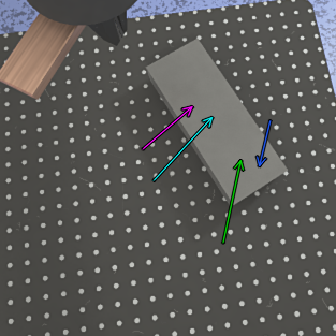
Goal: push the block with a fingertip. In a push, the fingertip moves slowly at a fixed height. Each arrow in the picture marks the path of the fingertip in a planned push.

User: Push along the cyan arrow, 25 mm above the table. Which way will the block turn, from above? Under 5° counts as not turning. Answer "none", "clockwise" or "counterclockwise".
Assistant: none
